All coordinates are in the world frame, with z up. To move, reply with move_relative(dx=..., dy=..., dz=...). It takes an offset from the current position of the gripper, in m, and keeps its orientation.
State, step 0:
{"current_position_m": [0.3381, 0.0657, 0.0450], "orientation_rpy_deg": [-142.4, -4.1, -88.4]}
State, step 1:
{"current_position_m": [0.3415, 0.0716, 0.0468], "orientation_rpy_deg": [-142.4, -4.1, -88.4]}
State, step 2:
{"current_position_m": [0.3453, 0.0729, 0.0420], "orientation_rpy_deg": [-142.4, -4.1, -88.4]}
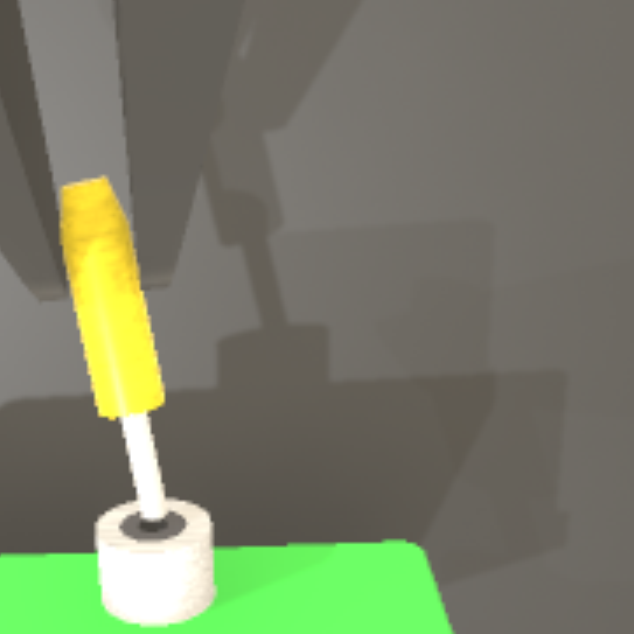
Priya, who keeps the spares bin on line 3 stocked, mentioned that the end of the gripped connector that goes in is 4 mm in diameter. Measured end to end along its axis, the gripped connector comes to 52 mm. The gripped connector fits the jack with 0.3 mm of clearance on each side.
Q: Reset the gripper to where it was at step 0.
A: move_relative(dx=-0.0072, dy=-0.0072, dz=0.0030)
